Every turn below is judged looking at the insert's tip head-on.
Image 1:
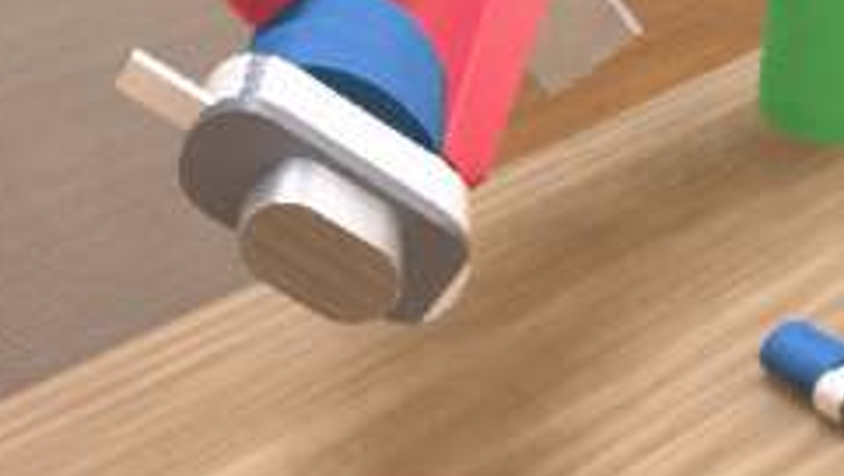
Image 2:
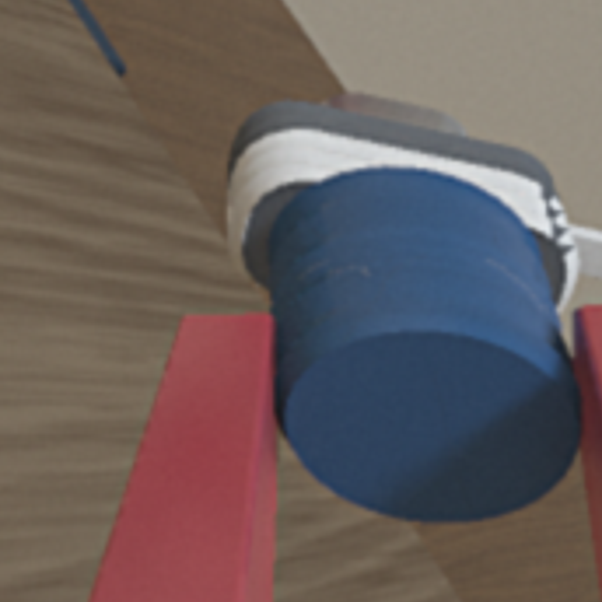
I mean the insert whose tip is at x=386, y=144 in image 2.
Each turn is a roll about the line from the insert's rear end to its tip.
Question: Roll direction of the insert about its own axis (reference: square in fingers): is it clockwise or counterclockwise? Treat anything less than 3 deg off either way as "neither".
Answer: counterclockwise
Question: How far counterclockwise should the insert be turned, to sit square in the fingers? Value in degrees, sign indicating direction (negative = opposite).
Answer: -16
